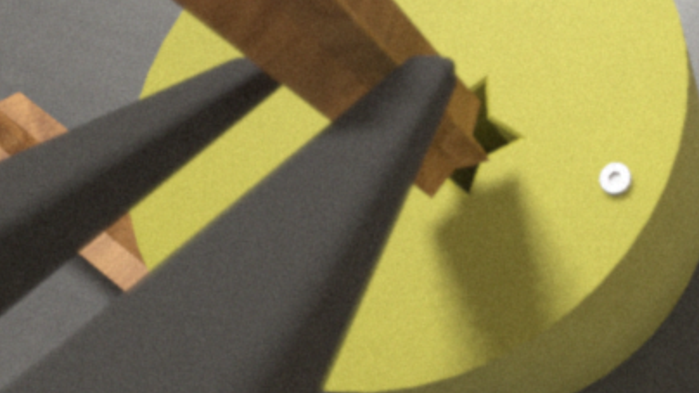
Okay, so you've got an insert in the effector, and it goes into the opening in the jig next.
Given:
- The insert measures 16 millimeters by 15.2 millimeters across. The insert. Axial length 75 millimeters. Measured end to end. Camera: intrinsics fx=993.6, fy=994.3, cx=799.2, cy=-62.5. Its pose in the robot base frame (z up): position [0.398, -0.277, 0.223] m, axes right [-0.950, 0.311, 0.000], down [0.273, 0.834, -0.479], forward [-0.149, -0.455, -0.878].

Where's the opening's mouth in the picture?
(456, 137)

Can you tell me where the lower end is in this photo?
(443, 146)

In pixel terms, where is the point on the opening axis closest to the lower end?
(436, 117)

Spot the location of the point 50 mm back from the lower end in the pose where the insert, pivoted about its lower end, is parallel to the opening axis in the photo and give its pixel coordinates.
(302, 13)

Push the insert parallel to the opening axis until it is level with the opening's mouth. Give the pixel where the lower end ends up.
(463, 165)

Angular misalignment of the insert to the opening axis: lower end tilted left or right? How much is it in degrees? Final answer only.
0°

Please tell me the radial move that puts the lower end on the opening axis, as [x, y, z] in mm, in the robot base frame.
[0.5, -5.0, 0.0]

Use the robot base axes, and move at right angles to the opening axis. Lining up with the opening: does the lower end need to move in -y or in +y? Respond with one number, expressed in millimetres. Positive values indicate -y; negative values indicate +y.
5.0

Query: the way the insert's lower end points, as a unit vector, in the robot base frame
[0.00, 0.00, -1.00]

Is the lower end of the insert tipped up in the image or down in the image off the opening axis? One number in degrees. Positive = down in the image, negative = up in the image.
0

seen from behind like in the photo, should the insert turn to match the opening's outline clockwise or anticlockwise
anticlockwise

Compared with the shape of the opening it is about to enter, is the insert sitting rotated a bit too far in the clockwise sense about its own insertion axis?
Yes

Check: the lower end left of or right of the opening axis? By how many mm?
right, 2.0 mm

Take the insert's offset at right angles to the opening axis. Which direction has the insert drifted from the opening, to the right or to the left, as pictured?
It has drifted to the right.

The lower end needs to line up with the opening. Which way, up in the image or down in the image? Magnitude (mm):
up, 4.6 mm

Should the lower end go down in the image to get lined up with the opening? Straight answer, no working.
no

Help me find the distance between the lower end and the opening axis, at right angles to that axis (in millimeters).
5.1 mm
